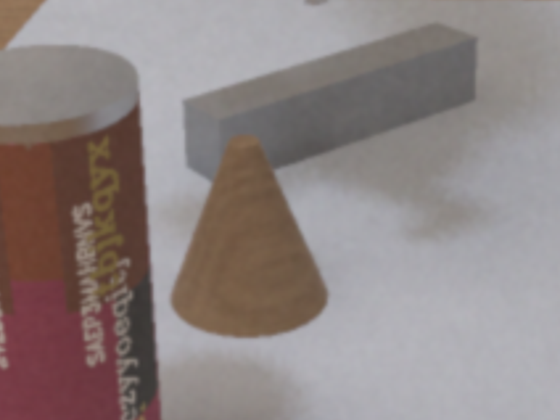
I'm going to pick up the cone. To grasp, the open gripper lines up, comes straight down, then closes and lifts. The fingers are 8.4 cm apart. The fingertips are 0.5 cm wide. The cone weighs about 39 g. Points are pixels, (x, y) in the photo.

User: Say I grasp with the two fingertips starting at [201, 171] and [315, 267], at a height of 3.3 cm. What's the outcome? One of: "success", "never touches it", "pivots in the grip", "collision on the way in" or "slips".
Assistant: success
